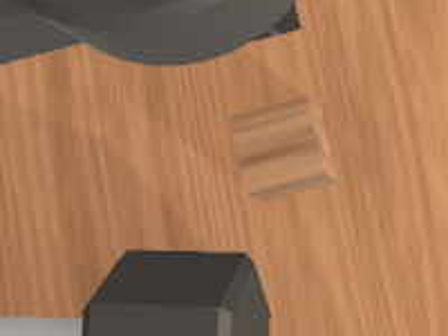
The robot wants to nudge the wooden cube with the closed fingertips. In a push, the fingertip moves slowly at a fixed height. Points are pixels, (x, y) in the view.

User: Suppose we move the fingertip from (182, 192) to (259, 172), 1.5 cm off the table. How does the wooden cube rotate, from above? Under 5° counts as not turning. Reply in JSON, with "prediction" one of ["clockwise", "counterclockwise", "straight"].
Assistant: {"prediction": "counterclockwise"}
